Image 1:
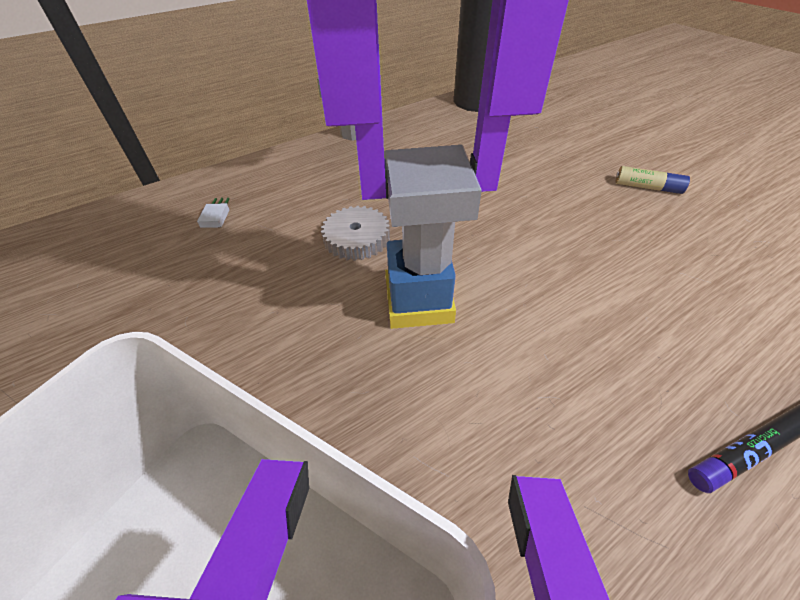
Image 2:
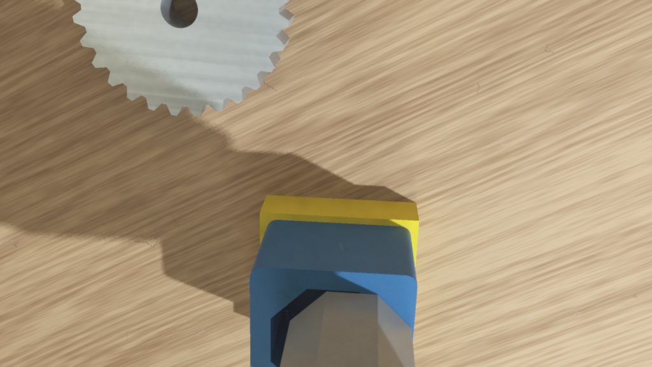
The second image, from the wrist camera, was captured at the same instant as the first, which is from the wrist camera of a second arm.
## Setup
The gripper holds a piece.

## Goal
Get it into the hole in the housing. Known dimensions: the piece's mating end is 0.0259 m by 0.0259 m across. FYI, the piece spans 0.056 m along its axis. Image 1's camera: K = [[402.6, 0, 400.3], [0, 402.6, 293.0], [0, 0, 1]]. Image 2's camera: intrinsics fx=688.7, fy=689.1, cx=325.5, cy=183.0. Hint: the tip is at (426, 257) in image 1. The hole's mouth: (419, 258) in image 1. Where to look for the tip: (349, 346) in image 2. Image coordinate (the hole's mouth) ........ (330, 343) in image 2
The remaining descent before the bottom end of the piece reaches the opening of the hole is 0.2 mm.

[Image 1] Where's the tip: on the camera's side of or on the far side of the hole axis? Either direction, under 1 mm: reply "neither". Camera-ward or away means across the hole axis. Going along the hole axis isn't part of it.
neither

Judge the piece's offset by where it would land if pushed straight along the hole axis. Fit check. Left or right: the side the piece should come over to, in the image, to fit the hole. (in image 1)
Left

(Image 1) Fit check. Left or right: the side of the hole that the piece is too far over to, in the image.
Right

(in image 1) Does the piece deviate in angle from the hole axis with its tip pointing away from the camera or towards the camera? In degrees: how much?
0°

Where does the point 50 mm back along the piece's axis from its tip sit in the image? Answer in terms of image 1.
(429, 179)

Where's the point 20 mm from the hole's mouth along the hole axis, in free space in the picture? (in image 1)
(420, 230)

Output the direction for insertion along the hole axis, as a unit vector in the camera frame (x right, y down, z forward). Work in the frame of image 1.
[0.02, 0.67, 0.74]

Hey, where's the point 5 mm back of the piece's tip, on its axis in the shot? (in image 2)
(348, 359)

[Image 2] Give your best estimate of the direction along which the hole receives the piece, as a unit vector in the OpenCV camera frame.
[0.06, -0.34, 0.94]

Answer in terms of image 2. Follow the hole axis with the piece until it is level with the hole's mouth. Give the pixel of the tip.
(349, 345)

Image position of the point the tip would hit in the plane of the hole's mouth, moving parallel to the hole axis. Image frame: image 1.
(426, 258)
